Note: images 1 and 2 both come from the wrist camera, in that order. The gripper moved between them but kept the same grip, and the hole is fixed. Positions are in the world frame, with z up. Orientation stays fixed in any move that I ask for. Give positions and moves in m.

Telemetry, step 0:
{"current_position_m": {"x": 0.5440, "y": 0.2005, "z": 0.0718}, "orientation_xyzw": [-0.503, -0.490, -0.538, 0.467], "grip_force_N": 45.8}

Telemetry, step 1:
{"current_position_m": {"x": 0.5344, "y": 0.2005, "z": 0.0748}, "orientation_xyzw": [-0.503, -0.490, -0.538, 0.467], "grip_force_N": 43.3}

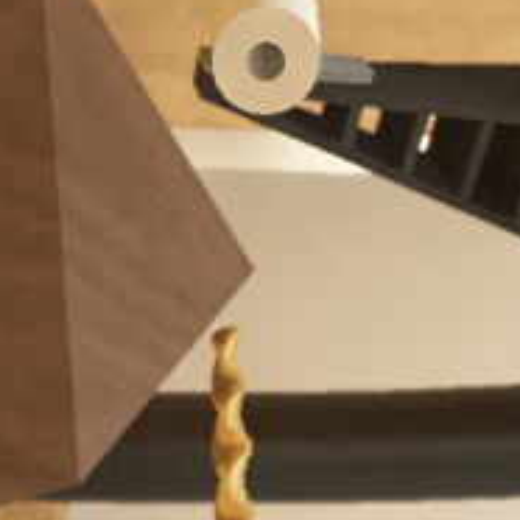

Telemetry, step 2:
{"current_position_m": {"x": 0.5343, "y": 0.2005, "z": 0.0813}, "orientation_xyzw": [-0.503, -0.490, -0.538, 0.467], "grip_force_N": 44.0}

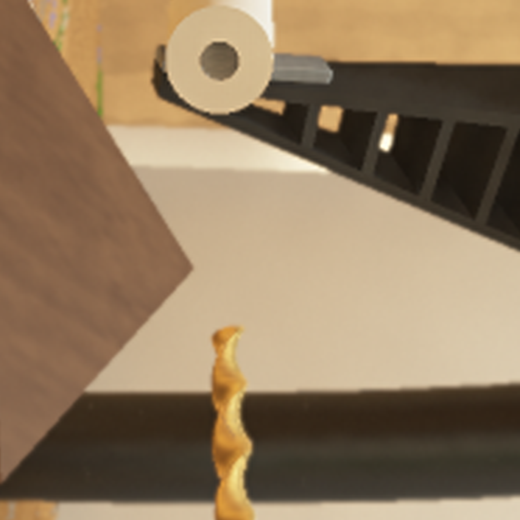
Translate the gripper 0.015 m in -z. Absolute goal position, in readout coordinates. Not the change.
{"x": 0.5343, "y": 0.2005, "z": 0.0663}
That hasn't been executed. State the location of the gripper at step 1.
{"x": 0.5344, "y": 0.2005, "z": 0.0748}
